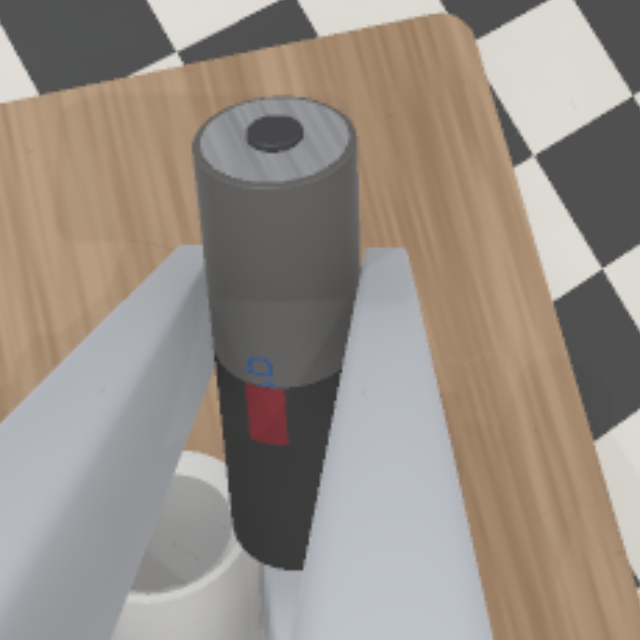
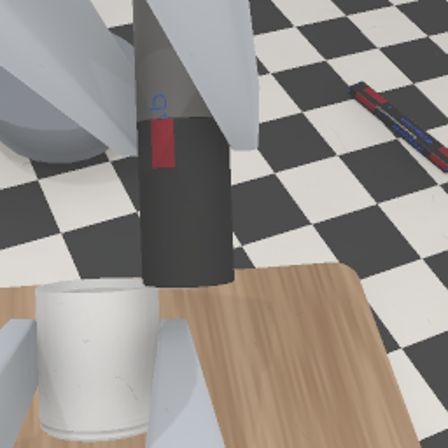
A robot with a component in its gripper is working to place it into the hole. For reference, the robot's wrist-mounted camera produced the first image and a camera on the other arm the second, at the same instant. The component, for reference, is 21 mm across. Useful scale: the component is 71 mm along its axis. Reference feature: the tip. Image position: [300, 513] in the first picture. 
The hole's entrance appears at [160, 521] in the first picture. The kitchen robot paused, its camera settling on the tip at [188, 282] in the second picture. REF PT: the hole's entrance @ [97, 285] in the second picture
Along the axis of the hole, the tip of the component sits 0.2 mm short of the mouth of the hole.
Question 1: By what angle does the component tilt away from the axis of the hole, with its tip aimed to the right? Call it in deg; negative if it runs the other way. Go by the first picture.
0
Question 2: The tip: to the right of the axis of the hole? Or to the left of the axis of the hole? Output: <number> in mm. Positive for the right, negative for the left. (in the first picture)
21
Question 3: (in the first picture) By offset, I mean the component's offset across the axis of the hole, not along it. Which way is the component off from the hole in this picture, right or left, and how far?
Right, 21 mm
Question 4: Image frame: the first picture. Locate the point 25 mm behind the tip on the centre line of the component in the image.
[292, 395]
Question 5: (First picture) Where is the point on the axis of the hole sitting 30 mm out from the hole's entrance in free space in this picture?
[139, 378]
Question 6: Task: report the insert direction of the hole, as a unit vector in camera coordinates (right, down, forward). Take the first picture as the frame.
[0.00, 0.88, 0.48]
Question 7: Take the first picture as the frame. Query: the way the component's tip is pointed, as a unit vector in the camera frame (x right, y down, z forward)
[0.00, 0.88, 0.48]
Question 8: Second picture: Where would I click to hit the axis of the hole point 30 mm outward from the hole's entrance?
[92, 156]
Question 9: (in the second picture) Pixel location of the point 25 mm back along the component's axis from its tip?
[184, 173]
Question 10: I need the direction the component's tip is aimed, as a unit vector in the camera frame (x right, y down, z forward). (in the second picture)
[0.03, 1.00, 0.01]
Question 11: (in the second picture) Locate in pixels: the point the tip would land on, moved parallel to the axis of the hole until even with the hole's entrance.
[188, 283]
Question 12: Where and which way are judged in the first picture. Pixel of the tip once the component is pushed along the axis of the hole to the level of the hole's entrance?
[300, 514]
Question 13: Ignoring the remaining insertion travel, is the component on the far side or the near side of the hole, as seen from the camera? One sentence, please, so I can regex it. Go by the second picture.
It is on the near side.
